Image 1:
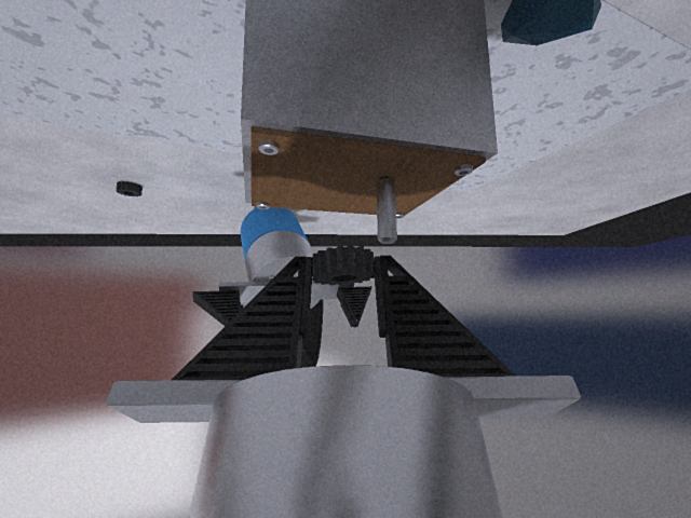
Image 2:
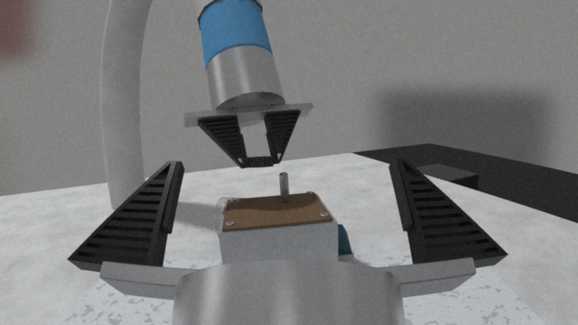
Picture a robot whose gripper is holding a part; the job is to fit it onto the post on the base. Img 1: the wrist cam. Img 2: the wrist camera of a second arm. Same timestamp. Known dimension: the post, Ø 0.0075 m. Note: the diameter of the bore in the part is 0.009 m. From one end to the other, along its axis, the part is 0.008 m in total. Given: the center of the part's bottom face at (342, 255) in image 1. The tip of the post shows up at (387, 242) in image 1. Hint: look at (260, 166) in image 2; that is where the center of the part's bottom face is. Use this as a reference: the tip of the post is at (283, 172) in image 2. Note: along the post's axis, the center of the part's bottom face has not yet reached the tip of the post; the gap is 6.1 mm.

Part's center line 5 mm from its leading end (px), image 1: (343, 269)
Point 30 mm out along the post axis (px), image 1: (390, 322)
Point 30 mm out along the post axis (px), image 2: (281, 137)
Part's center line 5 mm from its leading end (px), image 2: (260, 160)
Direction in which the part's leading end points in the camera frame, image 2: [0.05, 1.00, 0.06]
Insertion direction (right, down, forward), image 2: [0.06, 0.98, 0.20]
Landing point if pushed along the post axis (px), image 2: (261, 173)
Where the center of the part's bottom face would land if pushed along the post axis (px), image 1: (342, 238)
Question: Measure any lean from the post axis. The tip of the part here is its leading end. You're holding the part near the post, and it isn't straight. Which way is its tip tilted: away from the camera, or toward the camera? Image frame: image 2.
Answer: toward
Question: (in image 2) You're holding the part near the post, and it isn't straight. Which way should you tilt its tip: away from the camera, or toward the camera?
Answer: away
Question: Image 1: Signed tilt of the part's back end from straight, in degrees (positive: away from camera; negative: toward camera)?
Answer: -7°
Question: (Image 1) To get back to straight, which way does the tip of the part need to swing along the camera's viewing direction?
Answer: Toward the camera
